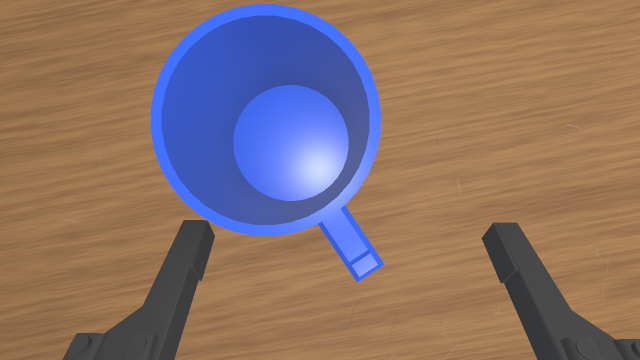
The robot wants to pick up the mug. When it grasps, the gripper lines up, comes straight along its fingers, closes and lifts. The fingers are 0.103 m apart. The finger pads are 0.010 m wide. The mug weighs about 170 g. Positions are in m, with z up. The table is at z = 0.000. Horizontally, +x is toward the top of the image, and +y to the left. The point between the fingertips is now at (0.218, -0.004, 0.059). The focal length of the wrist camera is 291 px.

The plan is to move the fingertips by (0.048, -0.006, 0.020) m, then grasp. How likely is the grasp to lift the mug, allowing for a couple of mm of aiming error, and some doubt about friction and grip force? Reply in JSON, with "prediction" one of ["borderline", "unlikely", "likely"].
{"prediction": "unlikely"}

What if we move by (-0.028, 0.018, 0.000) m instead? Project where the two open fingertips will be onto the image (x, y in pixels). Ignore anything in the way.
(166, 301) and (438, 304)

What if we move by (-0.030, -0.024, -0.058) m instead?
(292, 259) and (471, 261)

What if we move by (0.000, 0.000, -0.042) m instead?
(242, 212) and (441, 213)

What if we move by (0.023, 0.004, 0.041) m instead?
(126, 164) and (569, 167)

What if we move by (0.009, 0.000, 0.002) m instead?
(208, 205) and (491, 207)
